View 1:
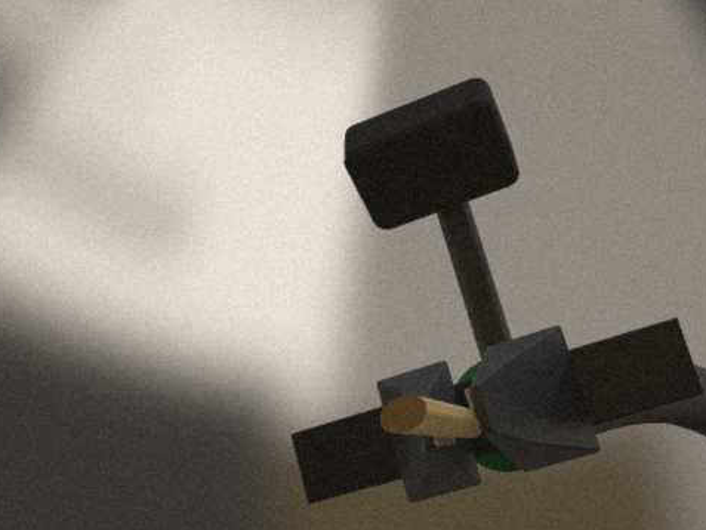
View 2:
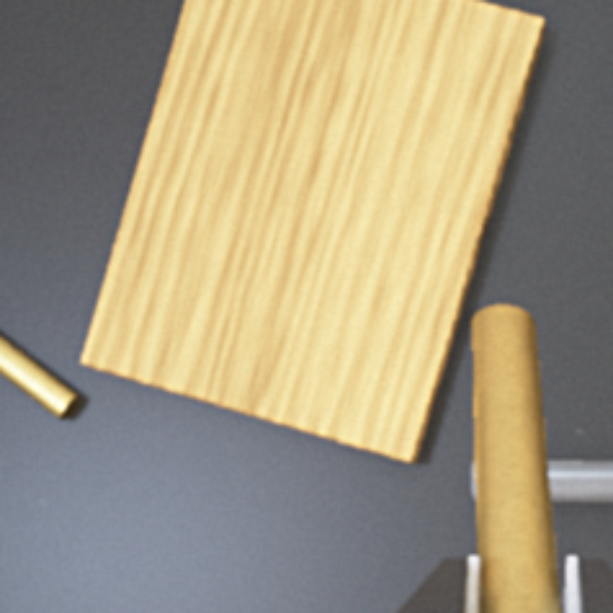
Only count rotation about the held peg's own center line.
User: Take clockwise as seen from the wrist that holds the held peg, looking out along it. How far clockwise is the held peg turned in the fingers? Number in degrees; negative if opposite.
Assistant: 9
